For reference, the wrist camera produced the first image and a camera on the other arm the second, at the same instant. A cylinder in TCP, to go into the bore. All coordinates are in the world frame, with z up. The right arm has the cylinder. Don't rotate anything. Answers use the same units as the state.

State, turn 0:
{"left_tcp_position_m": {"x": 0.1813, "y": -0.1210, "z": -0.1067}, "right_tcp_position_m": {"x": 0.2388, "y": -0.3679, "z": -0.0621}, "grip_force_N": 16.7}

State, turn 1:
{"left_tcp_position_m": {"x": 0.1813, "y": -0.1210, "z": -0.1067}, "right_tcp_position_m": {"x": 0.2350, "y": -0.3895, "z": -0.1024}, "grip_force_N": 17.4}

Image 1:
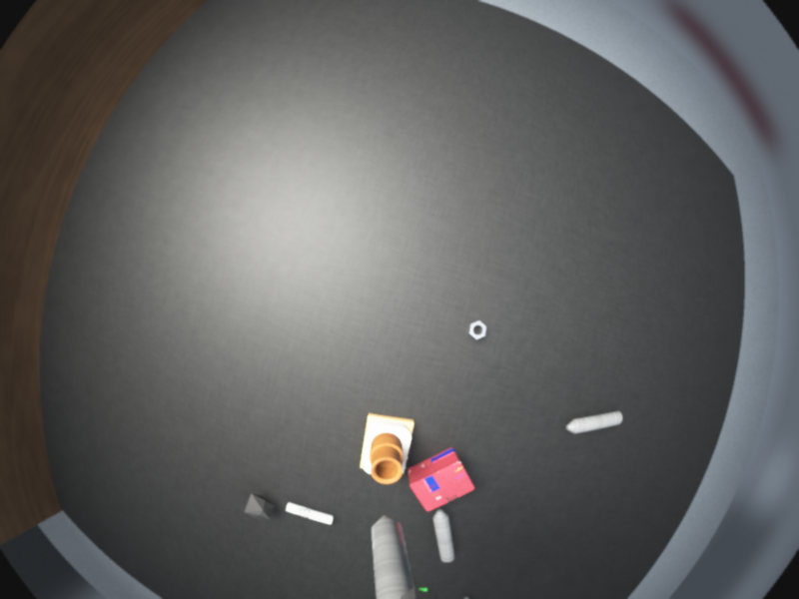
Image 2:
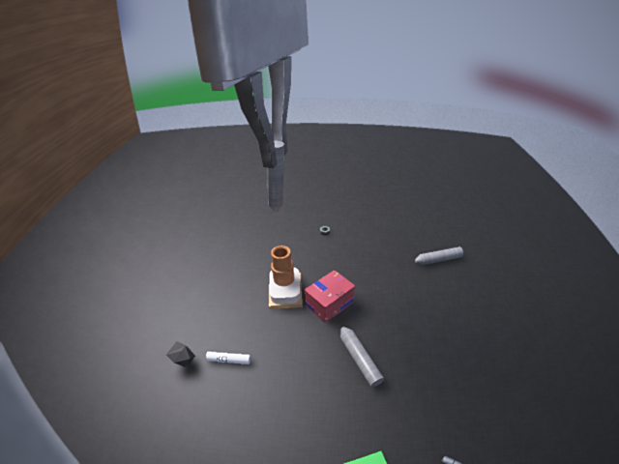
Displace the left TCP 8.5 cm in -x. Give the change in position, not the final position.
{"x": -0.0850, "y": 0.0000, "z": 0.0000}
